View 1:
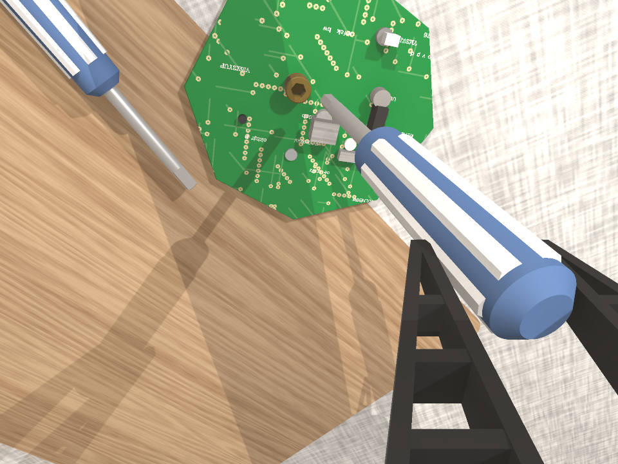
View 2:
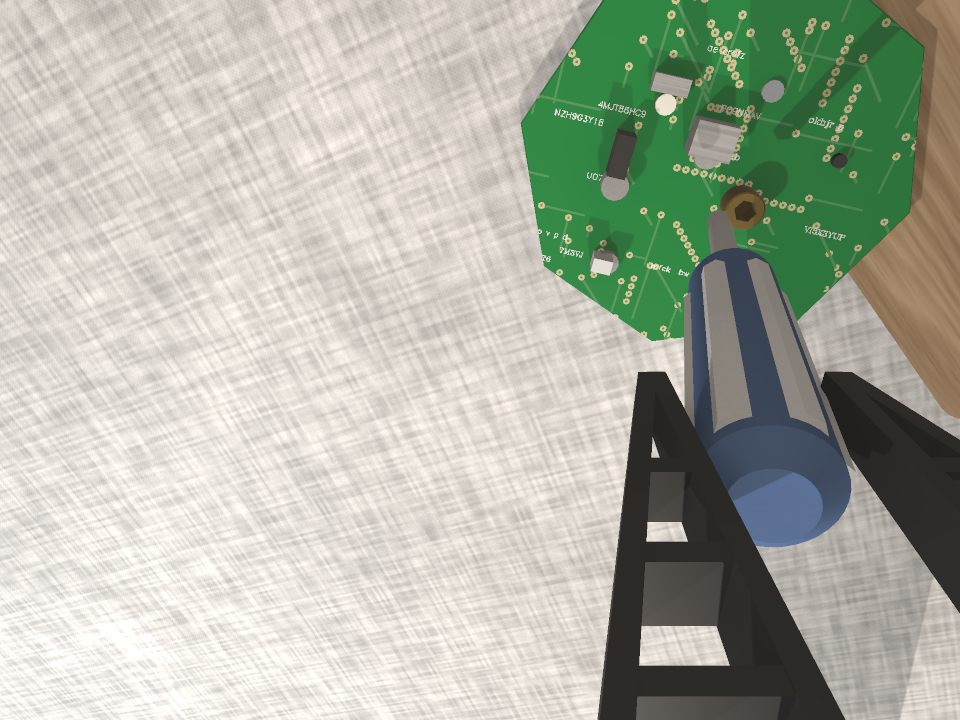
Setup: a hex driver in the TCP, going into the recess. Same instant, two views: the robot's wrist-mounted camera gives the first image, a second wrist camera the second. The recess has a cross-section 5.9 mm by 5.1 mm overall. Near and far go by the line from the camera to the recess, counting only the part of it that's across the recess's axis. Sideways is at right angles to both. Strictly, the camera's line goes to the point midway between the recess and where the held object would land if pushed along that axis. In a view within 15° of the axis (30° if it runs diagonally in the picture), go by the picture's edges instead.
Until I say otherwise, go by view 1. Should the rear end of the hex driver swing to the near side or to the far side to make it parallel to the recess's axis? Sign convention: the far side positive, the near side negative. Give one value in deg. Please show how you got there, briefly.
If it were straight, the hex driver would be seen about 17° from end-on
It's seen about 23° from end-on
Its rear end leans 23 - 17 = 6° to the far side, so its tip points to the near side
Answer: -6
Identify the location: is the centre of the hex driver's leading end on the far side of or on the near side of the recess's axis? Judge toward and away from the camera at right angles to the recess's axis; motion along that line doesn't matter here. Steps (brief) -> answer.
View 1: tip at (326, 100), recess at (298, 90)
View 2: tip at (718, 219), recess at (745, 211)
Let g be the gap along the axis, d the offset away from view 1's camera, and s the offset to the right in view 1
s ≈ 7.6 mm
In view 1 it looks 7.2 mm out along the axis: 0.25 g + 0.97 d - 0.08 s = 7.2
In view 2 it looks -2.3 mm out along the axis: 0.35 g - 0.9 d - 0.26 s = -2.3
Solving: g = 11.9 mm, d = 5.0 mm
Answer: far side
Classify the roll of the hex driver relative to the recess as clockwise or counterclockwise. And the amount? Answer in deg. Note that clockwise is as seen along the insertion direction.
counterclockwise, 11°
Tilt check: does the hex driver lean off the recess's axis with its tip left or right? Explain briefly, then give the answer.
Tip at (326, 100)
50 mm back along its center line: (380, 153)
If it were straight, that would be at (356, 149)
The difference has a component of 20.1 px right
At about 3.83 px/mm, that's 20.1 / 3.83 = 5.2 mm
Its rear end leans asin(5.2 / 50) = 6° that way, so its tip points left
Answer: left
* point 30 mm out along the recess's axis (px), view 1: (307, 112)
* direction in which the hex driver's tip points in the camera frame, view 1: [-0.26, -0.53, 0.81]
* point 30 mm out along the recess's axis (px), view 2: (775, 248)
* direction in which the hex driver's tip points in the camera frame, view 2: [0.26, -0.43, 0.86]
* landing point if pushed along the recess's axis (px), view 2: (710, 206)
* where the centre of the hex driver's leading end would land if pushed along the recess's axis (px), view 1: (322, 92)
